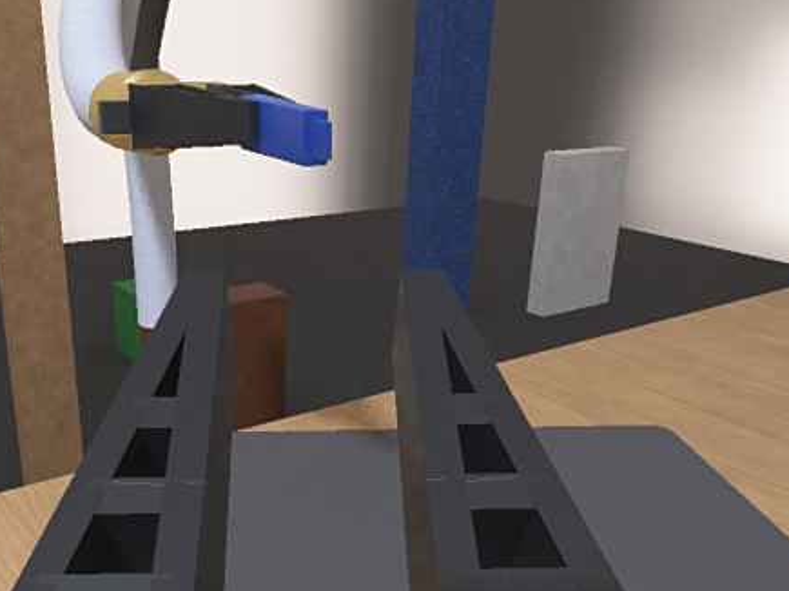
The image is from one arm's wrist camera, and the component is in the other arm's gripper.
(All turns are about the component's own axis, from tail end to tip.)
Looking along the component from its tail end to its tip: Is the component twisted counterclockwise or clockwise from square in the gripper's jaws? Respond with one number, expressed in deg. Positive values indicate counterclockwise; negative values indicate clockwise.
-2
